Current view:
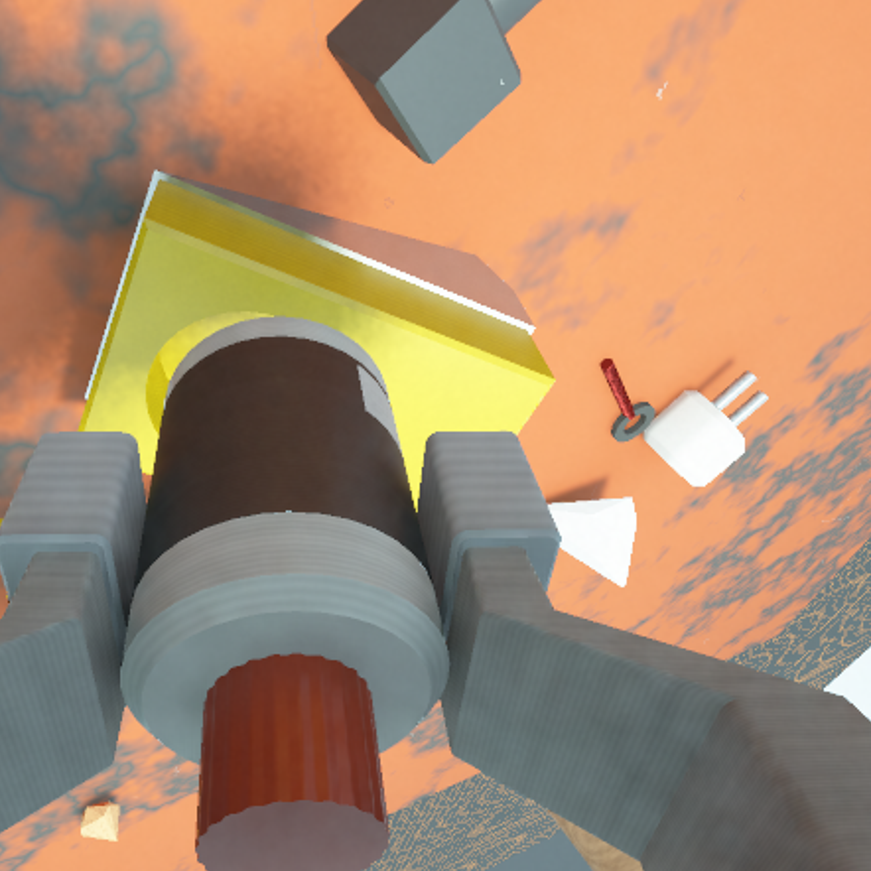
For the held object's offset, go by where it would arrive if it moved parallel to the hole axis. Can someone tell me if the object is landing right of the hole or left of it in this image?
It's landing right of it.
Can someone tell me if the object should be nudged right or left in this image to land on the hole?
It should be nudged left.
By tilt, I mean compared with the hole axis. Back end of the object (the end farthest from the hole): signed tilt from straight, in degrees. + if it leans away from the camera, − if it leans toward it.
2°
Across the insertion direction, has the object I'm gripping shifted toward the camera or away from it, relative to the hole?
It has shifted toward the camera.
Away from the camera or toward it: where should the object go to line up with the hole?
Away from it
